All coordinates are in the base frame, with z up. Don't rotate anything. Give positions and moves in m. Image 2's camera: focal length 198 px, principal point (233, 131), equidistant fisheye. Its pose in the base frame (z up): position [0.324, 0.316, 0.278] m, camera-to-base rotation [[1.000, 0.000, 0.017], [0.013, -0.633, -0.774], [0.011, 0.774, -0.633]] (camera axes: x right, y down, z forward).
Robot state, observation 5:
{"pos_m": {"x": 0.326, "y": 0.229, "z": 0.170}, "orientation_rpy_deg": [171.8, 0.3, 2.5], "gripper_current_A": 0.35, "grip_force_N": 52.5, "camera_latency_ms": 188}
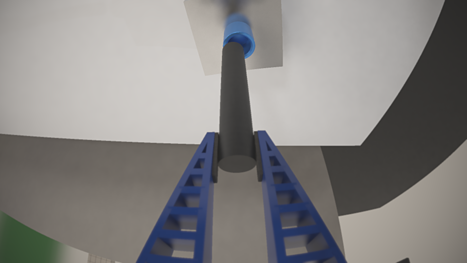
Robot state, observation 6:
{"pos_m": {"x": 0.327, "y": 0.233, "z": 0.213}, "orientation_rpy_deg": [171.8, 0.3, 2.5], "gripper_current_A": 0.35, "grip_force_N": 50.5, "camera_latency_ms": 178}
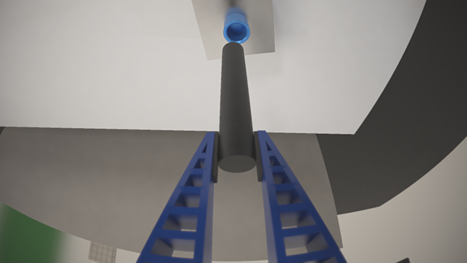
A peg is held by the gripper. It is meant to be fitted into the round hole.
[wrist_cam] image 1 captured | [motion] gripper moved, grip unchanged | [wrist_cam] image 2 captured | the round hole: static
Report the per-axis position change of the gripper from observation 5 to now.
{"x": 0.001, "y": 0.004, "z": 0.043}

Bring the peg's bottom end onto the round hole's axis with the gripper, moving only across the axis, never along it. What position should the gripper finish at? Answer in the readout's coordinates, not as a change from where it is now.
{"x": 0.332, "y": 0.228, "z": 0.213}
